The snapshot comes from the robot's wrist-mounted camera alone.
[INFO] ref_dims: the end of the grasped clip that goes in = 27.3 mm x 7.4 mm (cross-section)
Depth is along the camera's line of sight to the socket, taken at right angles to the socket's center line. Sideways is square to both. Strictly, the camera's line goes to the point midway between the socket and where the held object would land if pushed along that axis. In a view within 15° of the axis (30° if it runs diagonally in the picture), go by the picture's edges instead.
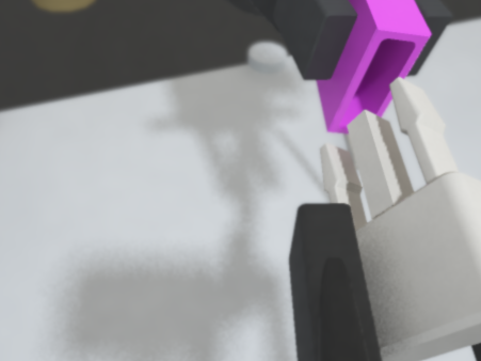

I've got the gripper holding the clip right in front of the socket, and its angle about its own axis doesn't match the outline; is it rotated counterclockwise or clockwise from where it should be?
It's rotated 21° clockwise from where it should be.
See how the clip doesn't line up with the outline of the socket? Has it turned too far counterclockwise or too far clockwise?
clockwise
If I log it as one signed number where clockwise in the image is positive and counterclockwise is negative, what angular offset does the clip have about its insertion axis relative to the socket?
21°
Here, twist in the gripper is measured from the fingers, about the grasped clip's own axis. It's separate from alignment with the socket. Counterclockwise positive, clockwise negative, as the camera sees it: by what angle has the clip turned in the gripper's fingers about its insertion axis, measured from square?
-31°
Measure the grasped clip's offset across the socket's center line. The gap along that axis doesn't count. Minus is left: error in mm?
-3.3 mm
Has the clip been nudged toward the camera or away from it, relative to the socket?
Toward it
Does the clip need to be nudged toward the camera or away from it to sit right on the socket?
Away from it
